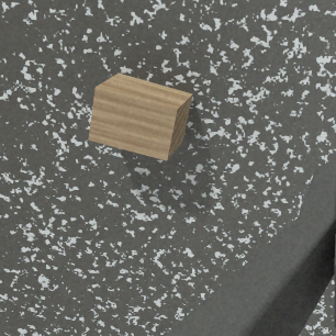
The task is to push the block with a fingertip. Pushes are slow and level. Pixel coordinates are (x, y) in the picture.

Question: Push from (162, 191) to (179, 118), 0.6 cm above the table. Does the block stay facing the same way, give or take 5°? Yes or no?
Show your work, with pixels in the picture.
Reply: In the picture, it goes mostly up.
The center of mass is at (142, 116). Projected to the push's height, it's at (145, 113).
The push's line passes right of the center of mass.
Pushing up, right of the center of mass, turns it counterclockwise.
Answer: No
